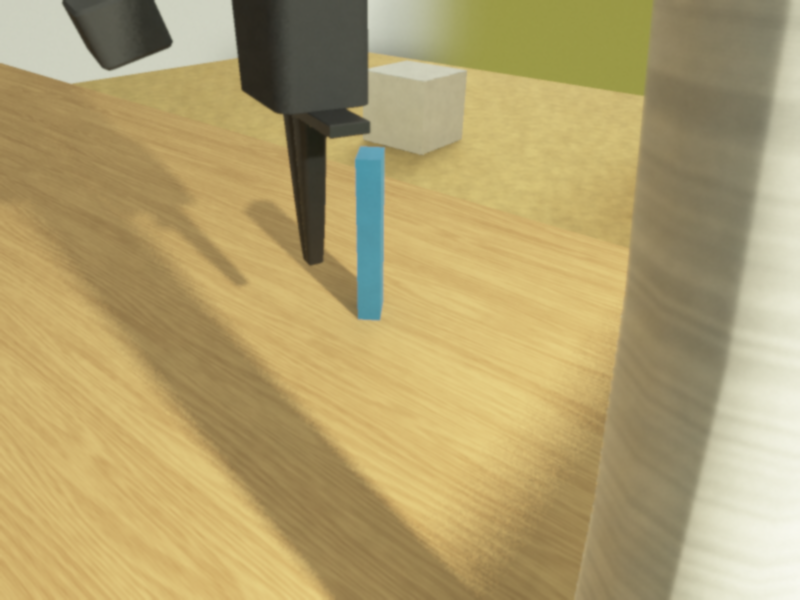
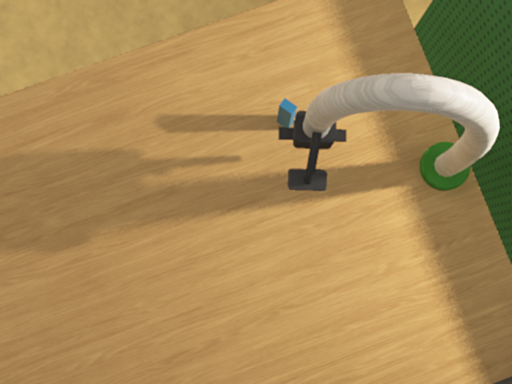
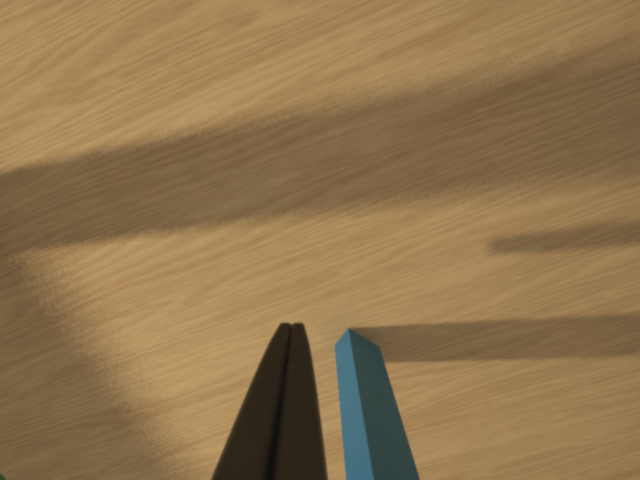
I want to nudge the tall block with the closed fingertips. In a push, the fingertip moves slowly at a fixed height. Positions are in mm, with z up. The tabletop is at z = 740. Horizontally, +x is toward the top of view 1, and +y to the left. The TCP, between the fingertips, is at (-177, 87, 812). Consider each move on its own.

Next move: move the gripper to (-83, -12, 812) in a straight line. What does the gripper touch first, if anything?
The tall block

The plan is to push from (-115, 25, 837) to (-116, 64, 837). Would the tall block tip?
Yes.

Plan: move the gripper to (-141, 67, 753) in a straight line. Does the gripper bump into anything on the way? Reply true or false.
true

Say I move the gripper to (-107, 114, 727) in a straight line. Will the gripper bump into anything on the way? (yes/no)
yes
